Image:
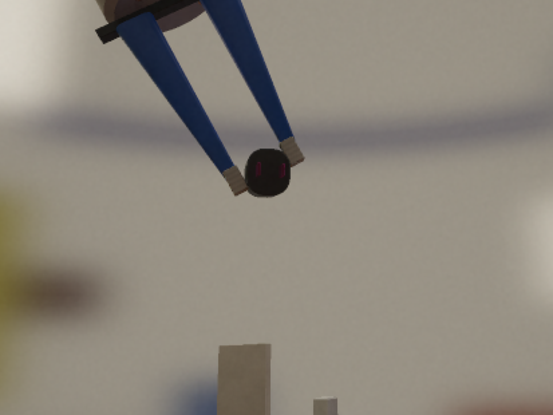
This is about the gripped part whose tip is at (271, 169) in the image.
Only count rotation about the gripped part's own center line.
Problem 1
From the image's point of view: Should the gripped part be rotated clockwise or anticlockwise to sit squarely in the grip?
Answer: anticlockwise

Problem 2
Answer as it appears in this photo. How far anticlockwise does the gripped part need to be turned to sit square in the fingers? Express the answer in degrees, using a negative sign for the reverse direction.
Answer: 30

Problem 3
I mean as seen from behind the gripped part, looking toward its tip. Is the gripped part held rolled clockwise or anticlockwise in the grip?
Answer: anticlockwise

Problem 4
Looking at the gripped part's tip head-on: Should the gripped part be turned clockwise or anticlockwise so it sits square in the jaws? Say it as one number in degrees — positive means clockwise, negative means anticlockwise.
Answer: -30
